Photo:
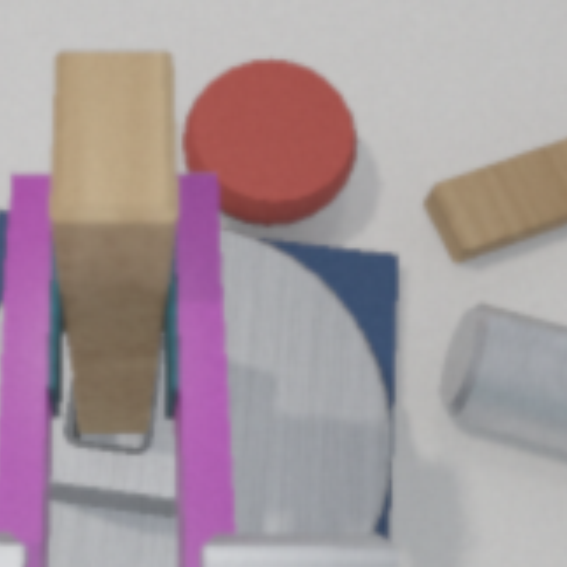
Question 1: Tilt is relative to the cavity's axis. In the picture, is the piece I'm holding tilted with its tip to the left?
Yes
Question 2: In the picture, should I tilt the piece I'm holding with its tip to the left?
No
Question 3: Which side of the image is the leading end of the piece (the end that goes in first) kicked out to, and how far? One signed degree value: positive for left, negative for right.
2.4°
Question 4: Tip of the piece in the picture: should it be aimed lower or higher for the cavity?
higher
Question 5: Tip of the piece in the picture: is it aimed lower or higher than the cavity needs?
lower
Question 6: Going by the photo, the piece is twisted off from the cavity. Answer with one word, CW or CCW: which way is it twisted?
CCW
